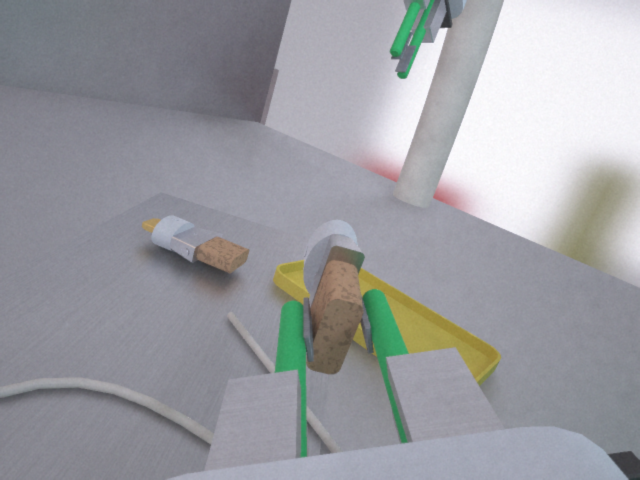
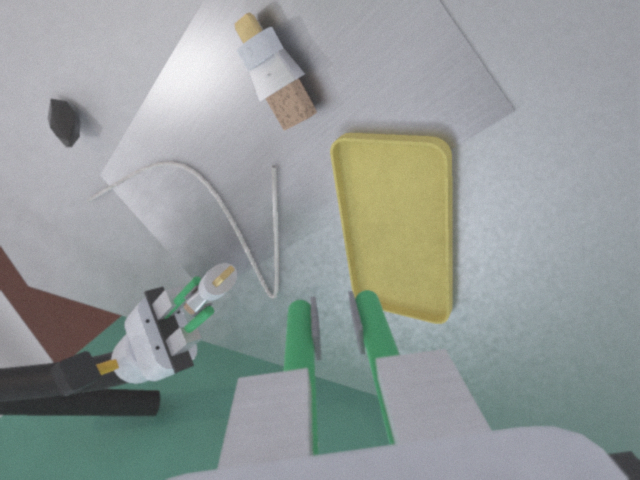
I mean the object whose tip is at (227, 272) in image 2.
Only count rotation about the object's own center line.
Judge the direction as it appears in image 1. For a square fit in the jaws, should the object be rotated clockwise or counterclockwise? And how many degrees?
25° counterclockwise
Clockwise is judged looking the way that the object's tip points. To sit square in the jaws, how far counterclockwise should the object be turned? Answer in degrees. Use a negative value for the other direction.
25
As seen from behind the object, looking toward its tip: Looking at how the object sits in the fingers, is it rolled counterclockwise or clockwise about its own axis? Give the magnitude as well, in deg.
25° clockwise
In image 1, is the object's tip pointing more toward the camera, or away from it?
Away
